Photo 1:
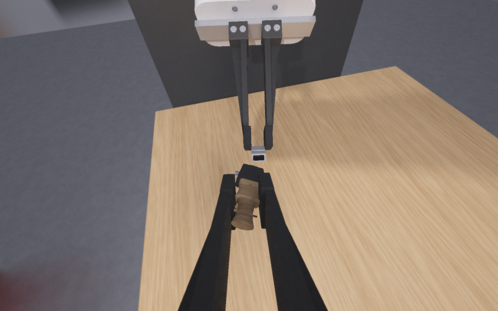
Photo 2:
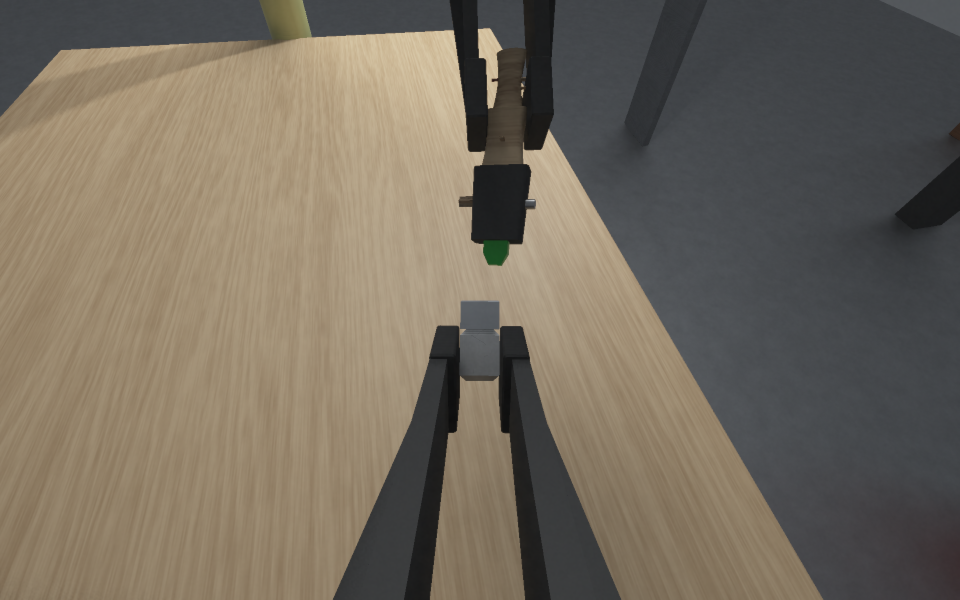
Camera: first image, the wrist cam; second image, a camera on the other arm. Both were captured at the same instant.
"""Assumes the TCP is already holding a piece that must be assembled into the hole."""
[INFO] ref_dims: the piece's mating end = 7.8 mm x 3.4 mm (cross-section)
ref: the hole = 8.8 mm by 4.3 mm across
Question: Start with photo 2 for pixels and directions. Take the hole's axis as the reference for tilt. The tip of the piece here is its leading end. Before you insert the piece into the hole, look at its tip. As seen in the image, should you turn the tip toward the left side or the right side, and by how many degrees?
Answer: The right side, 4.2 degrees
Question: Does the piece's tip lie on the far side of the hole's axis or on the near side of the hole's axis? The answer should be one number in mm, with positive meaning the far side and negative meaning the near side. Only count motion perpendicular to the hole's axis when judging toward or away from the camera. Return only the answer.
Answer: 2.8
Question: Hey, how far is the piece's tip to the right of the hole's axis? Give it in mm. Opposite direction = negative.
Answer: 4.6
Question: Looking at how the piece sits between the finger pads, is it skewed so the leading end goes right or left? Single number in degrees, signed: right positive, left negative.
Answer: -6.4
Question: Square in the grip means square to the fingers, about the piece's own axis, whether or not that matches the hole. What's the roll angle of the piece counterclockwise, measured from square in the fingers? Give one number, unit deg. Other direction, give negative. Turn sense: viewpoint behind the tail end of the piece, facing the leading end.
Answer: -15.6
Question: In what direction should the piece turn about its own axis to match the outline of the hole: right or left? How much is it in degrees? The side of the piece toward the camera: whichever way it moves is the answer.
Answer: Right, 15.6°
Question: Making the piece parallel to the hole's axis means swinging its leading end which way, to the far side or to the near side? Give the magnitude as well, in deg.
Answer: Near side, 0.1°
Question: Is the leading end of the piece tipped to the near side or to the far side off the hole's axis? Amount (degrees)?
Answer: Far side, 0.1°
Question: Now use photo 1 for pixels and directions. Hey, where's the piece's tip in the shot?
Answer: [253, 166]
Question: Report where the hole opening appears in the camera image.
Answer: [258, 157]
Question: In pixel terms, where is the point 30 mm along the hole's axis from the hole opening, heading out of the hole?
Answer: [260, 172]
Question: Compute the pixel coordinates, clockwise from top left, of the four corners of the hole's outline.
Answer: [253, 155], [264, 155], [264, 160], [253, 160]
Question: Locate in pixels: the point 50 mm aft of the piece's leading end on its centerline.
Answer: [247, 200]
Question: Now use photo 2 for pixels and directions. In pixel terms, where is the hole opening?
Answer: [480, 301]
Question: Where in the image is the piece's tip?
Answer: [494, 265]
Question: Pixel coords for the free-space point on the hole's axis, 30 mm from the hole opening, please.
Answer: [480, 205]
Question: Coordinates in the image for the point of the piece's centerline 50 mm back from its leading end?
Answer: [507, 113]
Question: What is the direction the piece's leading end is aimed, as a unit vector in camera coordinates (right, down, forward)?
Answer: [-0.08, 0.99, -0.08]
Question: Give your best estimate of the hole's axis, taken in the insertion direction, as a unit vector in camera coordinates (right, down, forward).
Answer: [-0.01, 1.00, -0.08]
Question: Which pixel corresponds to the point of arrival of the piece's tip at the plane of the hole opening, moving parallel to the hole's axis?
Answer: [494, 302]
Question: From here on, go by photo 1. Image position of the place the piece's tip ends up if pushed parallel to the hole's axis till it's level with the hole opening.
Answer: [253, 161]
